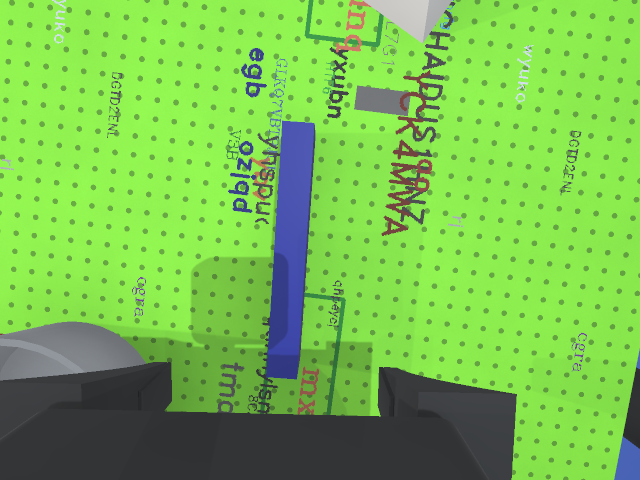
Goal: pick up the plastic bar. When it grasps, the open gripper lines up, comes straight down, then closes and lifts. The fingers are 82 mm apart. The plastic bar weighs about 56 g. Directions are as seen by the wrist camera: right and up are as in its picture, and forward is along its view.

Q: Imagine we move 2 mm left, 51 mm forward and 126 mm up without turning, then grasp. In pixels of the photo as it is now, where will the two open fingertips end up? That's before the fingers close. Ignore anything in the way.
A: (205, 110) and (359, 113)

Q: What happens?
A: It's held firmly, and lifts cleanly.

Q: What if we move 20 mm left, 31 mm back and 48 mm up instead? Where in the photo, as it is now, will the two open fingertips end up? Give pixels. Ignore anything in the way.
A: (67, 265) and (329, 271)

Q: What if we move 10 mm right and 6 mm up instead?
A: (197, 367) and (403, 371)

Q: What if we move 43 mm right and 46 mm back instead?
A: (260, 446) and (561, 454)
